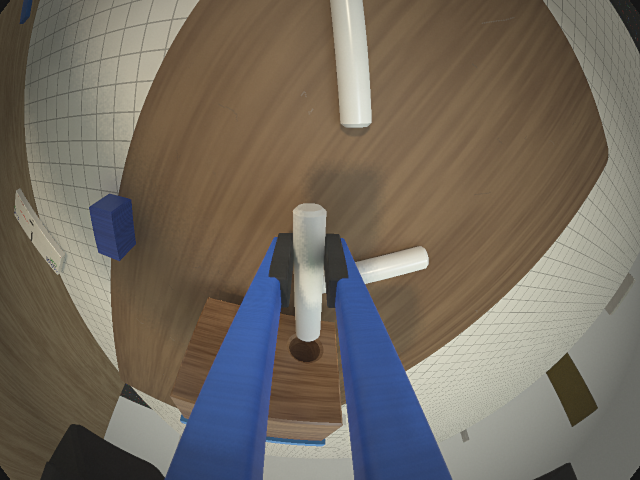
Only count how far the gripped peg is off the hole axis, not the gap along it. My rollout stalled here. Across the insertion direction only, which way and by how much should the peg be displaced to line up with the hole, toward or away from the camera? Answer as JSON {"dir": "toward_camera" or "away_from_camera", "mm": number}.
{"dir": "toward_camera", "mm": 6.4}
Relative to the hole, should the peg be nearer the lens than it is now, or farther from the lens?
Nearer
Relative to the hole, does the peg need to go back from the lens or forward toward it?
Forward toward the lens, 6.4 mm.
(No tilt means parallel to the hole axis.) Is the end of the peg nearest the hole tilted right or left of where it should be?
right
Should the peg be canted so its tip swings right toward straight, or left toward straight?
Left
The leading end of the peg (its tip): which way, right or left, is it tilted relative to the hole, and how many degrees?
Right, 13.7°
